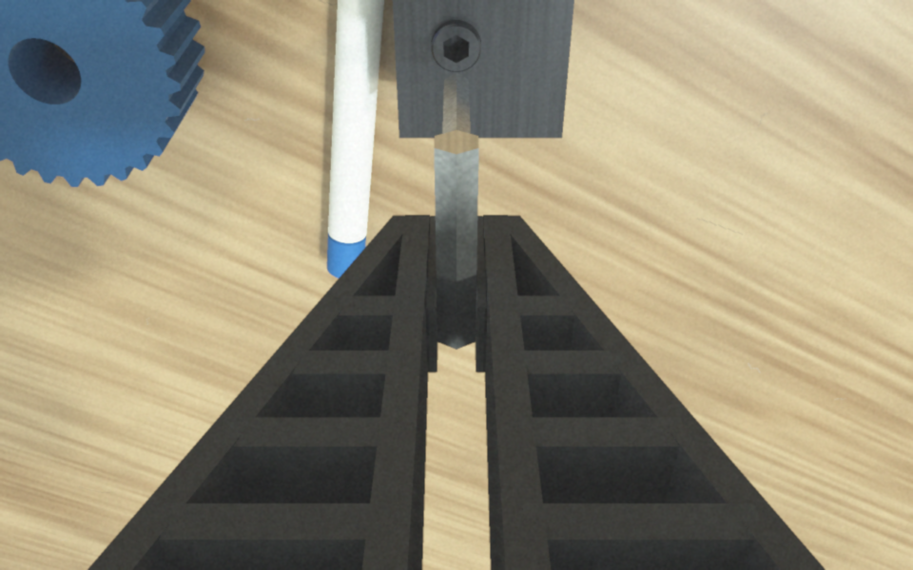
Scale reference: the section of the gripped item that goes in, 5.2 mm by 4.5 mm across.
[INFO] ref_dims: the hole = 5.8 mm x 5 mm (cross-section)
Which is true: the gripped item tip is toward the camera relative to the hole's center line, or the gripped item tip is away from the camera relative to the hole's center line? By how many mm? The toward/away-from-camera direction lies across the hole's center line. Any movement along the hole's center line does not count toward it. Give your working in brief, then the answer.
Tip at (456, 85), hole at (456, 49)
Gap along the axis ≈ 11.8 mm
Pushed straight in, it lands at (456, 60)
Its miss has a component of 11.4 px away from the camera
Scale that way ≈ 4.91 px/mm
Offset = 11.4 / 4.91 = 2.3 mm
Final answer: away, 2.3 mm

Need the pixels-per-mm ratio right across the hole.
5.1

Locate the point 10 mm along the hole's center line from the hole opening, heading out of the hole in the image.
(456, 69)

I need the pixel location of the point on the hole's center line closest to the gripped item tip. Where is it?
(456, 73)

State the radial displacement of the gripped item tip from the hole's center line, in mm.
2.3 mm
